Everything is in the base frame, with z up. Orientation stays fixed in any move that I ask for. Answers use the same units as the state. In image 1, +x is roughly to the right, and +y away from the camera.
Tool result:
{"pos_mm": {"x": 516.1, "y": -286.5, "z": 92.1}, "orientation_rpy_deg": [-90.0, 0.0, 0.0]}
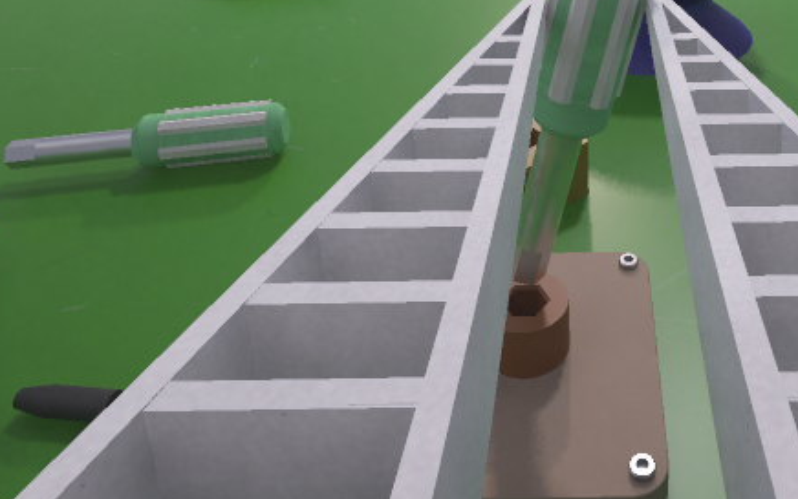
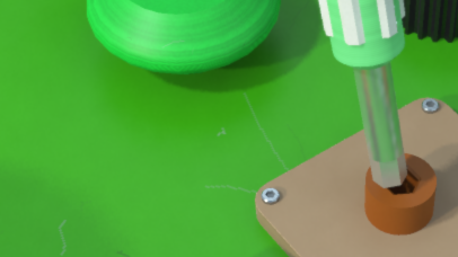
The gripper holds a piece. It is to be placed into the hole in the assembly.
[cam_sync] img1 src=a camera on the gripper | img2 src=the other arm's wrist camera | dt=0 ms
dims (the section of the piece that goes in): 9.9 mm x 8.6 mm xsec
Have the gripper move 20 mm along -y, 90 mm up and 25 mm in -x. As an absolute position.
{"x": 491.1, "y": -306.5, "z": 182.1}
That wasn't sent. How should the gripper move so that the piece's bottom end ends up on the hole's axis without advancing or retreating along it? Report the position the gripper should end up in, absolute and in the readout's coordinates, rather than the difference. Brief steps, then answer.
Now at {"x": 516.1, "y": -286.5, "z": 92.1}
Move by {"x": 0.4, "y": -4.4, "z": 0.0}
x: 516.1 + 0.4 = 516.5
y: -286.5 - 4.4 = -290.9
z: 92.1 + 0.0 = 92.1
Answer: {"x": 516.5, "y": -290.9, "z": 92.1}
